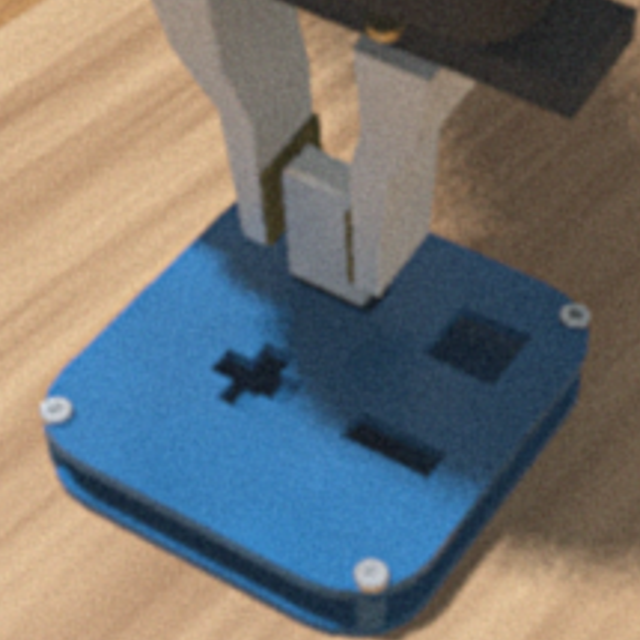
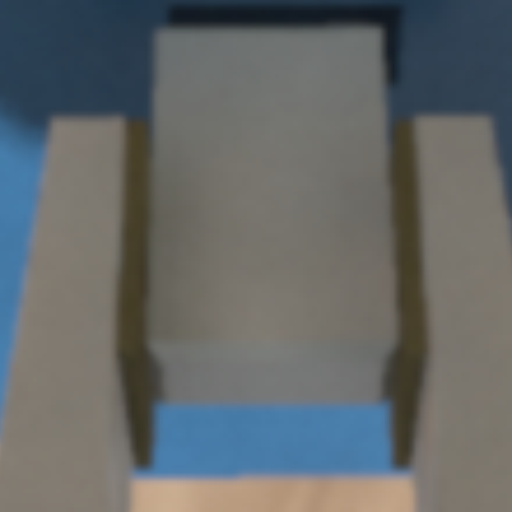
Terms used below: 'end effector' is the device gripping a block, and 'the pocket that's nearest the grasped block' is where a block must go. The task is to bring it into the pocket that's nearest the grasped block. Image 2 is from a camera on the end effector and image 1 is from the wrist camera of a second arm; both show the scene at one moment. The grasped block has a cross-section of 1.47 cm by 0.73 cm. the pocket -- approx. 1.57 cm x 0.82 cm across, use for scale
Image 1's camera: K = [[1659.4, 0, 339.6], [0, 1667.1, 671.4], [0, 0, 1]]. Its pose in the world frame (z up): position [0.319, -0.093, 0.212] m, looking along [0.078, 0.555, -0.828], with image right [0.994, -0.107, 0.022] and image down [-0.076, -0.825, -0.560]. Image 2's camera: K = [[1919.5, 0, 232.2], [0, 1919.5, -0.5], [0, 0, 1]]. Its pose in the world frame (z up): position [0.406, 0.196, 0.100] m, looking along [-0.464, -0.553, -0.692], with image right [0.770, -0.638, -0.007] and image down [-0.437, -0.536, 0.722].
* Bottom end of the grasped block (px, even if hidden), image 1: (337, 278)
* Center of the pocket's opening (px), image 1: (343, 282)
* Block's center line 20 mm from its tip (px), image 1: (333, 192)
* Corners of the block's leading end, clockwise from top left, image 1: (314, 253), (378, 282), (361, 303), (297, 274)
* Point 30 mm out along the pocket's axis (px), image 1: (347, 138)
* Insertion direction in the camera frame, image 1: [-0.02, 0.56, 0.83]
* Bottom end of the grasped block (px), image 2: (268, 52)
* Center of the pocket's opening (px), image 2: (285, 47)
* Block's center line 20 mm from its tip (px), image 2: (271, 316)
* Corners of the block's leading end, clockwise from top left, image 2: (170, 28), (366, 26), (363, 75), (174, 77)
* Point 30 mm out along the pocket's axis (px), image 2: (291, 438)
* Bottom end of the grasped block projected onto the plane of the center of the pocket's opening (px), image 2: (268, 47)
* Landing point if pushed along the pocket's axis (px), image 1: (337, 280)
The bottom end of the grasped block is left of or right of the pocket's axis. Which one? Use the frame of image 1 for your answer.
Left
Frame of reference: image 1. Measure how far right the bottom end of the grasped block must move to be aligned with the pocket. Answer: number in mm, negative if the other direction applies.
1.0
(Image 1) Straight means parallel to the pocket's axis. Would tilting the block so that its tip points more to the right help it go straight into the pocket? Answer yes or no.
no
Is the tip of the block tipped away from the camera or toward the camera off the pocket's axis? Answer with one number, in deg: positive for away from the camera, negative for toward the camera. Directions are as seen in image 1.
5
